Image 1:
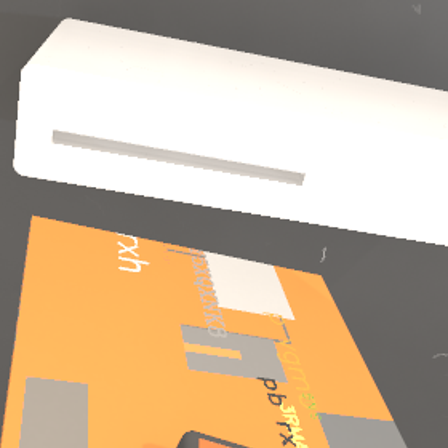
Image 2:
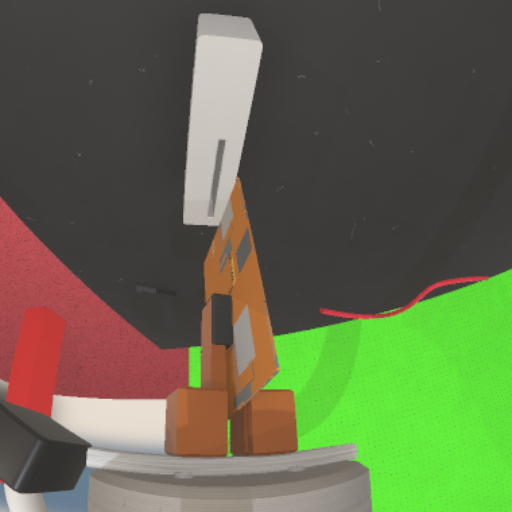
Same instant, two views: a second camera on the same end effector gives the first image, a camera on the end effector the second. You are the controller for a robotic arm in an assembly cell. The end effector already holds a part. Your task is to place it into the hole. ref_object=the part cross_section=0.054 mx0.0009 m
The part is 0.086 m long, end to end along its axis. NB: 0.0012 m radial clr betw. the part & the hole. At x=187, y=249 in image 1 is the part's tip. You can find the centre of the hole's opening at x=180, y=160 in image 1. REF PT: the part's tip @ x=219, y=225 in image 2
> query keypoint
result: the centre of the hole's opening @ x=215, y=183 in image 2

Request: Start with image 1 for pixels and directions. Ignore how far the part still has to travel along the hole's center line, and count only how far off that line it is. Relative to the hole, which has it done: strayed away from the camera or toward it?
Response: away
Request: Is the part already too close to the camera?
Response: No
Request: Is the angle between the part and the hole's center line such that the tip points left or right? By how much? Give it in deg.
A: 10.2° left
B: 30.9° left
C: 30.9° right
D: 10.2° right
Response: A
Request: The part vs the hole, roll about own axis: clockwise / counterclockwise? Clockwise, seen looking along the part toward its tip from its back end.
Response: Clockwise
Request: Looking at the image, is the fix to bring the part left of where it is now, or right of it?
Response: The fix is to bring it left.
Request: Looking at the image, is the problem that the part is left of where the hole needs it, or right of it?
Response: It's right of it.
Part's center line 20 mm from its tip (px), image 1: x=207, y=334
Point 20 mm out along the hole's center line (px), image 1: x=176, y=209
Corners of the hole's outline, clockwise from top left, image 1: x=52, y=131, x=305, y=175, x=302, y=187, x=50, y=144
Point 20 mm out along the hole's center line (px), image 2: x=217, y=210
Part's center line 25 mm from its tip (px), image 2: x=224, y=264
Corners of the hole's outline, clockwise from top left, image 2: x=219, y=140, x=225, y=140, x=213, y=217, x=207, y=217
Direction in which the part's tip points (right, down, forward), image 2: [-0.07, -0.57, 0.82]
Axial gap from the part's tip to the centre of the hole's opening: 31 mm
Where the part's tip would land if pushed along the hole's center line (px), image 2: x=217, y=179
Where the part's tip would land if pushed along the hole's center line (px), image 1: x=192, y=164
